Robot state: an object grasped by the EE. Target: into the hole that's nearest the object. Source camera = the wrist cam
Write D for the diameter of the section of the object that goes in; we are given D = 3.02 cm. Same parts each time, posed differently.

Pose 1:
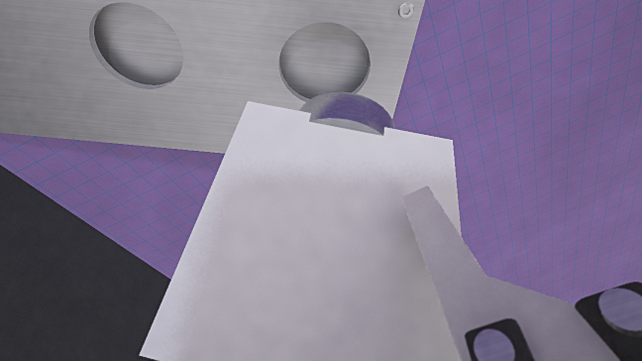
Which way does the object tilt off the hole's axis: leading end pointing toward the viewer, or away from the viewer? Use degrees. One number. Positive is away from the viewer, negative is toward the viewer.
-15.4
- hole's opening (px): (324, 66)

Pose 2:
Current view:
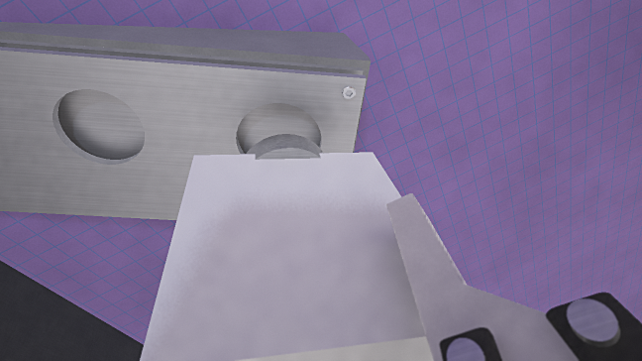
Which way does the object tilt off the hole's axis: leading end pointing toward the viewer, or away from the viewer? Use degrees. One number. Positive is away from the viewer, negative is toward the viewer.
+4.9
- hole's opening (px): (278, 141)
